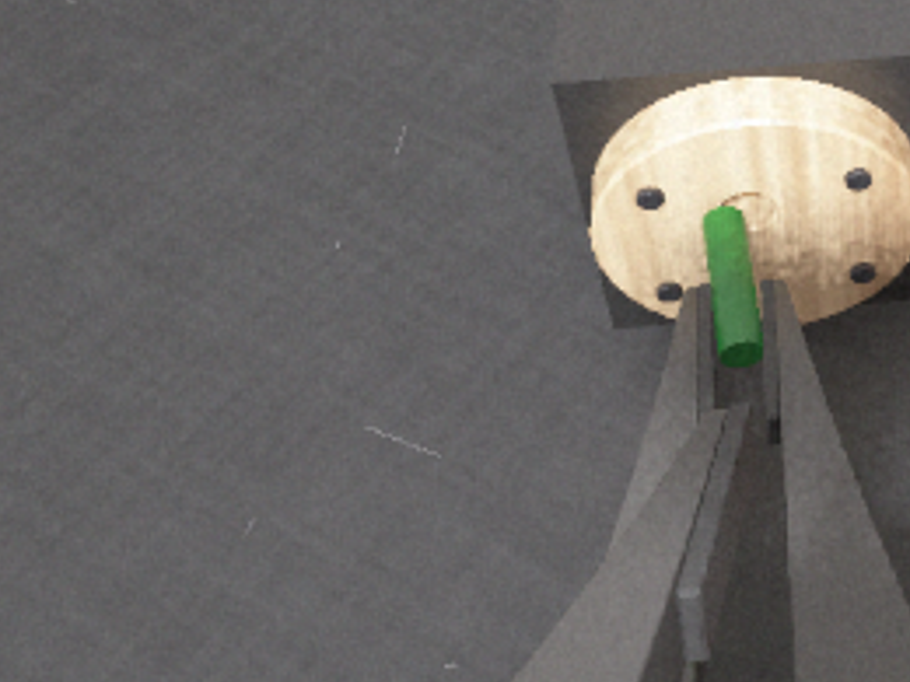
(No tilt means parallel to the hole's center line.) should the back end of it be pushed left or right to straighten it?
left

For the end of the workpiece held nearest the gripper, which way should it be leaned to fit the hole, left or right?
left

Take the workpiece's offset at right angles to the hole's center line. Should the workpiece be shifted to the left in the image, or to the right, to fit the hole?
It should be shifted to the right.
